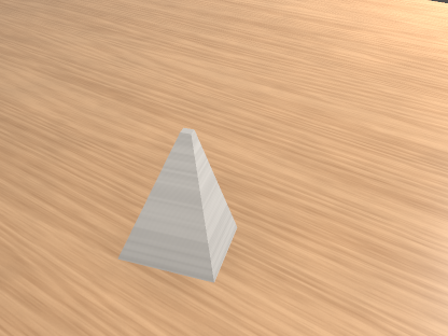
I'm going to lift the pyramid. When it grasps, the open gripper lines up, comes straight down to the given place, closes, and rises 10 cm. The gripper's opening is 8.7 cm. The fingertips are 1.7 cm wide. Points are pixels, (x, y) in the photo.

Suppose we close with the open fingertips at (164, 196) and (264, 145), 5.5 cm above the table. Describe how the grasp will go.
It slips out as the fingers close.
